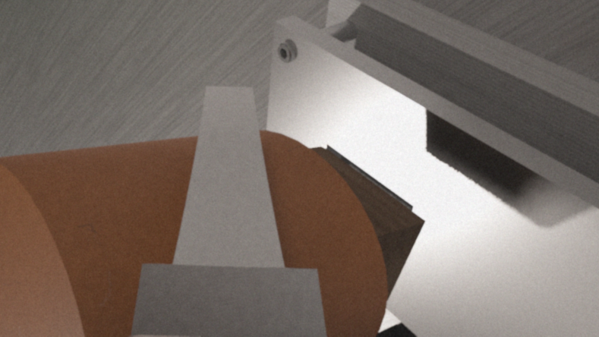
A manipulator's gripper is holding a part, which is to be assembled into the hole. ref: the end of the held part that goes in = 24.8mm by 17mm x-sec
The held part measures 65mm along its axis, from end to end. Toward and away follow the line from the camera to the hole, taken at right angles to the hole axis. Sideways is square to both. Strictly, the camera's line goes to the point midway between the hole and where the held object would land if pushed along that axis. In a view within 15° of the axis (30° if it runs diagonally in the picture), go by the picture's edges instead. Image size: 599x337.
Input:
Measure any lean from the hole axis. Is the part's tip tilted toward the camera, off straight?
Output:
No.
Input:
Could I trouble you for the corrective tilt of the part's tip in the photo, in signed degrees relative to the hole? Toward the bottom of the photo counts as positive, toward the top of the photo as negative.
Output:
-9°
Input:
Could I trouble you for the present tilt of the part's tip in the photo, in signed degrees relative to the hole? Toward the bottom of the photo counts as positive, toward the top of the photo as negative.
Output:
+9°
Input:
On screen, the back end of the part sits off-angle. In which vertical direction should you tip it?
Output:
Down
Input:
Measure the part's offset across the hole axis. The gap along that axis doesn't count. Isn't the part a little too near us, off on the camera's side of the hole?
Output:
Yes
